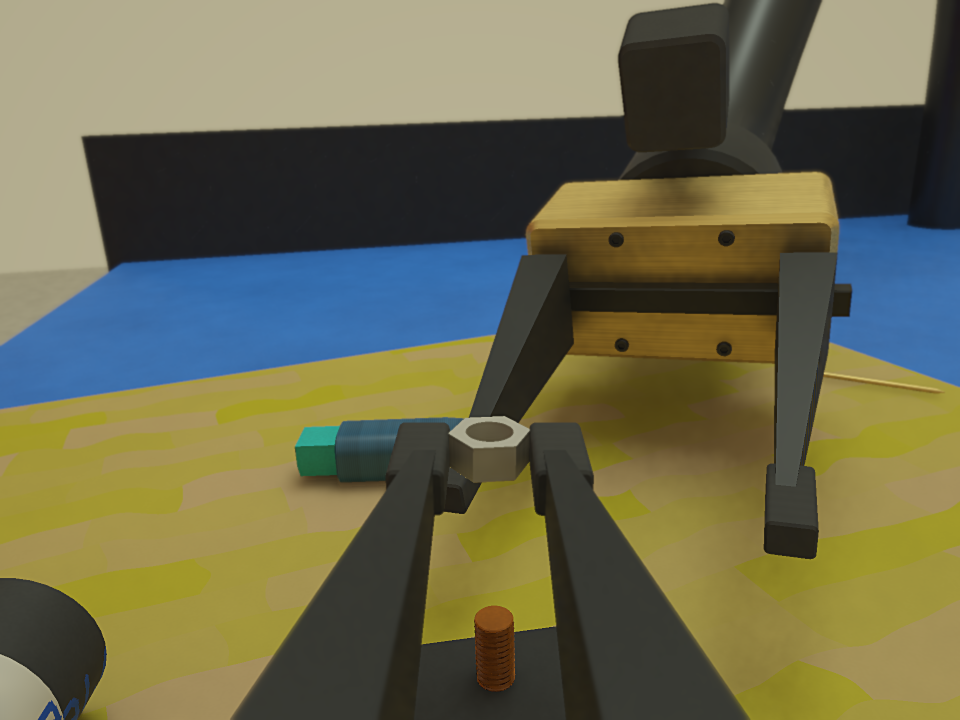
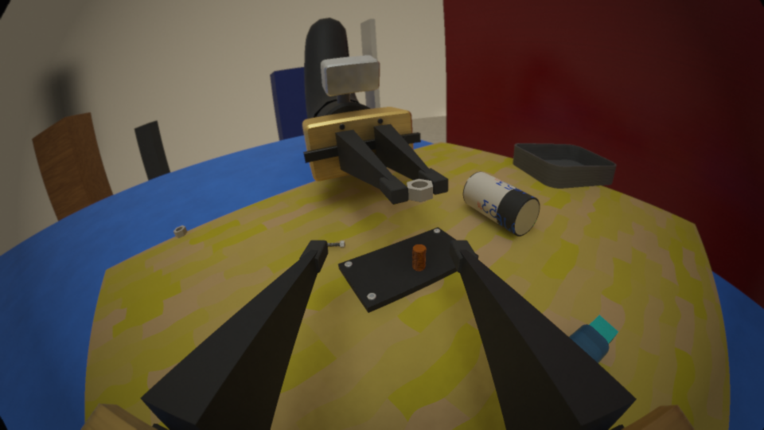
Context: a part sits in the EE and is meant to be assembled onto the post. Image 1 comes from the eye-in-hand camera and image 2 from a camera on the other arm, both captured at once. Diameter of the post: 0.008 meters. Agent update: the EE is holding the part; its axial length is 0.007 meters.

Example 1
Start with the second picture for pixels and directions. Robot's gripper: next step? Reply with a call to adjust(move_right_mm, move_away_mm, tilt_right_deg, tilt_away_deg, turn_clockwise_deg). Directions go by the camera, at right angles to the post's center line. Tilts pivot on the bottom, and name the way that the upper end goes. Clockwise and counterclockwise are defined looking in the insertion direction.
adjust(-0.1, 0.1, 2, 1, 0)
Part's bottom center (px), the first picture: (489, 465)
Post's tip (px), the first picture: (493, 617)
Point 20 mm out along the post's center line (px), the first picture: (491, 529)
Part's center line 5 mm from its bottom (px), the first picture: (489, 440)
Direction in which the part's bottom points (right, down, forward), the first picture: [-0.01, 0.94, 0.33]
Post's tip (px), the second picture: (419, 247)
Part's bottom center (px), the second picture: (420, 196)
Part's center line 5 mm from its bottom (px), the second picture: (419, 187)
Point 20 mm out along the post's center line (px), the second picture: (419, 218)
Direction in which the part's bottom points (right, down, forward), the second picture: [0.09, 0.86, 0.50]
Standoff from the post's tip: 33.2 mm
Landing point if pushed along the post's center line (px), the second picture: (419, 247)
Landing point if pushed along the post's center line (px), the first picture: (493, 616)
